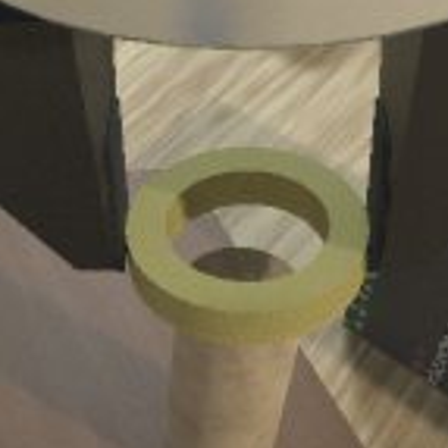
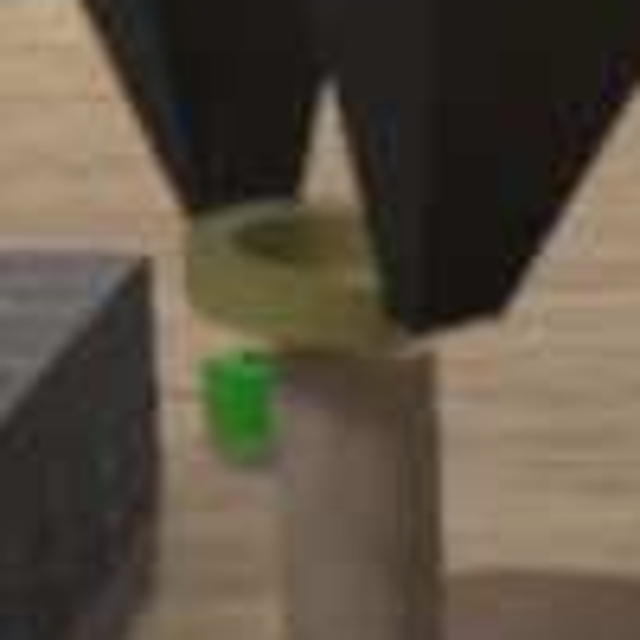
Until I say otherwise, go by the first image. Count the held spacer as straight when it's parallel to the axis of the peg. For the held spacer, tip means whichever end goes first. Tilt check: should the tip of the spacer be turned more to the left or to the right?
left

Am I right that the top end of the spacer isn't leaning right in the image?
Yes

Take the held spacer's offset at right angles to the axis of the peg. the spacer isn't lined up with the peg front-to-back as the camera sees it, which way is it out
back, away from the camera

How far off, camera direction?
2.0 mm too far from the camera.

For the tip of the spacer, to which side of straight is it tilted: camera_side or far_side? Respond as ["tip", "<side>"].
["tip", "camera_side"]
